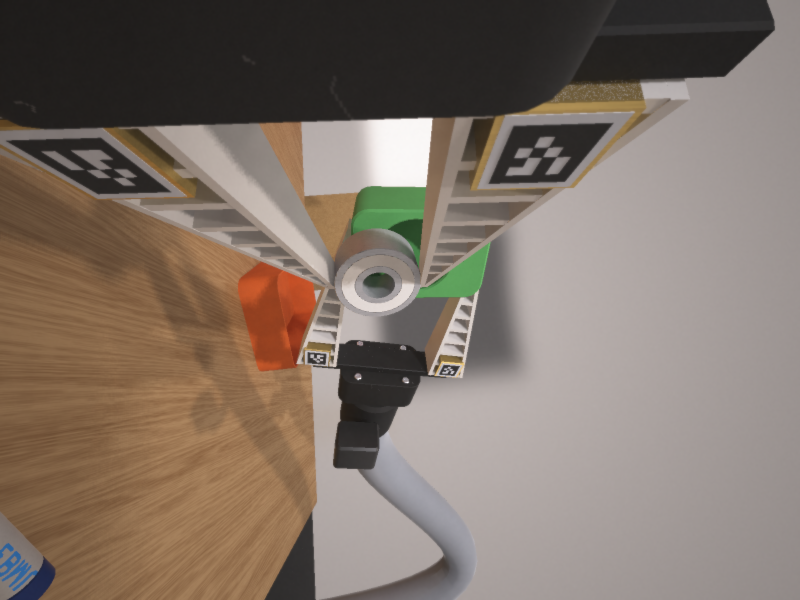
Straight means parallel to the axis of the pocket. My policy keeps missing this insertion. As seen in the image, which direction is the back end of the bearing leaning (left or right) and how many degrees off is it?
Right, 5 degrees

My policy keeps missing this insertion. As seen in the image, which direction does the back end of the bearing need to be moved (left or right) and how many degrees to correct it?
Left, 5 degrees

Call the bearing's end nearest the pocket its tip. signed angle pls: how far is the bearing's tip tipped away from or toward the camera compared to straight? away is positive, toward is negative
-7°

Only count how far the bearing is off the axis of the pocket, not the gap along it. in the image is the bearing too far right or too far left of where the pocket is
too far left

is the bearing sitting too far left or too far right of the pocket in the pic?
too far left

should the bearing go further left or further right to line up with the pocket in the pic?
further right
